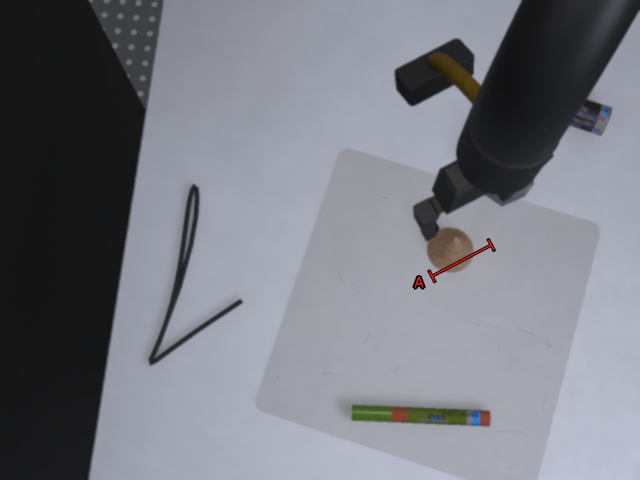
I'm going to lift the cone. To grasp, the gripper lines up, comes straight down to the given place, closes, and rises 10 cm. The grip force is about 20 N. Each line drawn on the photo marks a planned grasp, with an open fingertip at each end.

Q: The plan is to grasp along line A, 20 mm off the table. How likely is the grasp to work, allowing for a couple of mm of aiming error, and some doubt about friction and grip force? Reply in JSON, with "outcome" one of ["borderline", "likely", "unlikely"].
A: {"outcome": "unlikely"}
